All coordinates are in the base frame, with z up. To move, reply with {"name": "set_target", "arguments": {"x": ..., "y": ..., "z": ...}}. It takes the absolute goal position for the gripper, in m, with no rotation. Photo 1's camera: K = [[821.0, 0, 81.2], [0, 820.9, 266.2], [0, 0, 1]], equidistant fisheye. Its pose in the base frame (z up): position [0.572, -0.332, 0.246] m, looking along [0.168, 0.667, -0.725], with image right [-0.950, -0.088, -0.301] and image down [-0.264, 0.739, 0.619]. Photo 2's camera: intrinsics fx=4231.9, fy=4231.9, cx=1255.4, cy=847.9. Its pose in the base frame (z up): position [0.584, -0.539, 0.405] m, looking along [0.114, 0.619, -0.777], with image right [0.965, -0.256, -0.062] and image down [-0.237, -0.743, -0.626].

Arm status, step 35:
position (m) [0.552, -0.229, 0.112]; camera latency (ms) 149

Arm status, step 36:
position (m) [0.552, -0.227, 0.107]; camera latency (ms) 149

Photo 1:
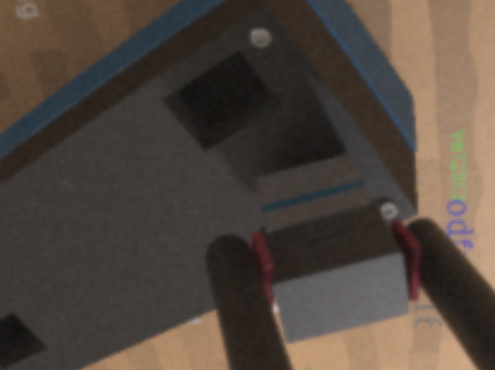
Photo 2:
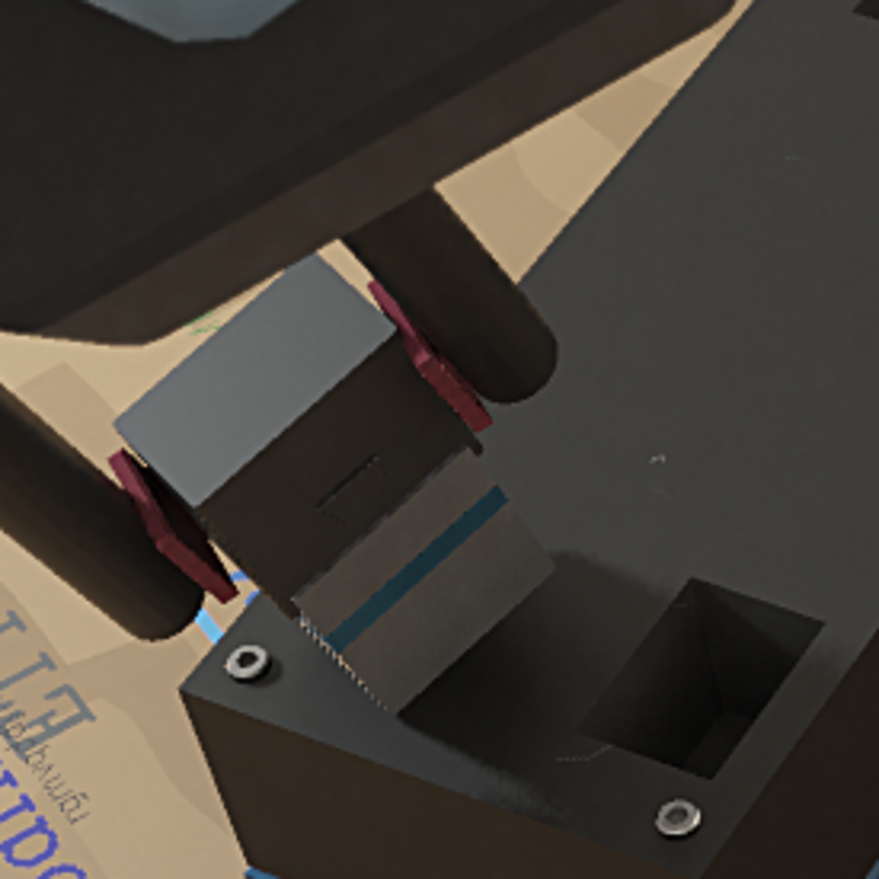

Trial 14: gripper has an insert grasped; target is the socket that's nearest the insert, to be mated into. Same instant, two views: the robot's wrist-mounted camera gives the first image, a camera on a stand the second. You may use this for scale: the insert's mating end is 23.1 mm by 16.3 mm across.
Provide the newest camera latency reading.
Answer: 149 ms
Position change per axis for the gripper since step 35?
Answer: [0.000, 0.002, -0.005]
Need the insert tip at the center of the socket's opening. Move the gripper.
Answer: {"name": "set_target", "arguments": {"x": 0.577, "y": -0.243, "z": 0.104}}
